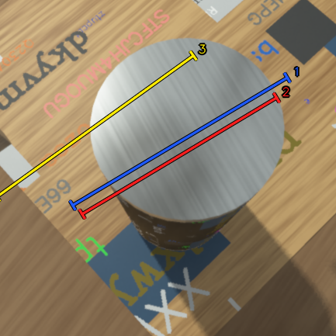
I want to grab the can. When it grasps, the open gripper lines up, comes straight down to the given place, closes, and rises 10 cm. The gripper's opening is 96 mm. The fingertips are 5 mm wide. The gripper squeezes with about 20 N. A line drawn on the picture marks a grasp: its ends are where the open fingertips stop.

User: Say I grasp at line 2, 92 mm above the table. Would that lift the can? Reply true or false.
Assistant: true
